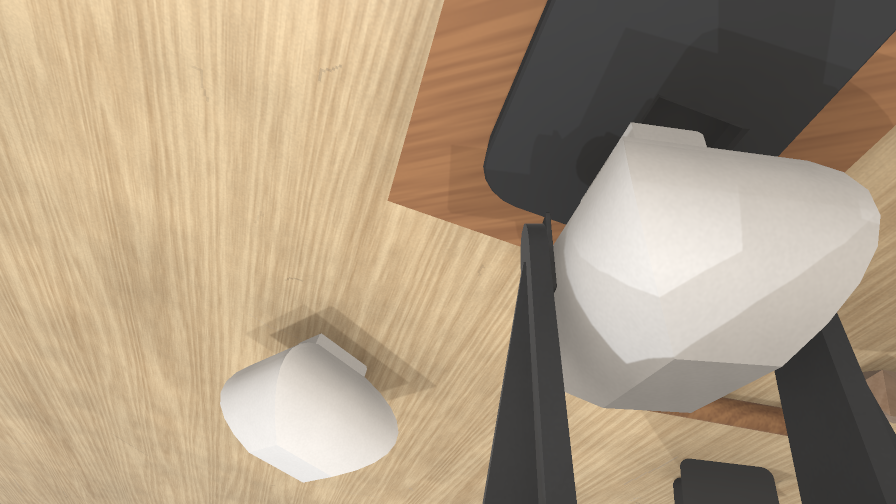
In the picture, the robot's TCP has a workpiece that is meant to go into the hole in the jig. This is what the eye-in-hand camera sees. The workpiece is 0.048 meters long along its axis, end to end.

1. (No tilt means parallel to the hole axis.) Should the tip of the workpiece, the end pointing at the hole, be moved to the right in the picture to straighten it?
Yes

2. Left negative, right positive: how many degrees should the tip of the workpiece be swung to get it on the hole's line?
6.3°

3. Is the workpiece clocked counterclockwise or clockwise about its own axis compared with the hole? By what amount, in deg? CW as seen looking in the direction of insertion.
Counterclockwise, 4.7°

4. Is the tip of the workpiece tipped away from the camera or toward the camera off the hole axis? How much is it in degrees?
Toward, 15.1°

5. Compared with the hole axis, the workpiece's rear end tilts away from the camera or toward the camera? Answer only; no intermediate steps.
Away

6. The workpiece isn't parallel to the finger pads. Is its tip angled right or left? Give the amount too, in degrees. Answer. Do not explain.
0.0°

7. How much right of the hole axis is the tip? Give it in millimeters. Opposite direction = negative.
-5.1

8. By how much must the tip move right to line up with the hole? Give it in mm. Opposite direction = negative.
5.1

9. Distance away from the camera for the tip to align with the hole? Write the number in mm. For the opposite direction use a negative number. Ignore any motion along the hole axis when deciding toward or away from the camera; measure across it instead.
4.4

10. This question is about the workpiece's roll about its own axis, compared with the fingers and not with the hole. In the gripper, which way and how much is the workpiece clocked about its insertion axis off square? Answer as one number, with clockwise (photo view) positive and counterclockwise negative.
10.3°

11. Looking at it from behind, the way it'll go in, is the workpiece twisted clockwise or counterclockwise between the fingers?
clockwise
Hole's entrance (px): [659, 170]
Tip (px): [634, 168]
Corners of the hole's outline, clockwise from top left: [659, 99], [743, 130], [660, 229], [589, 204]
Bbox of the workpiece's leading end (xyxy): [581, 122, 697, 206]
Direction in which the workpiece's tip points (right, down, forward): [0.00, -0.85, 0.52]
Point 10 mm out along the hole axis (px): [663, 200]
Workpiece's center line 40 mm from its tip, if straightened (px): [643, 314]
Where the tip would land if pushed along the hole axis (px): [634, 157]
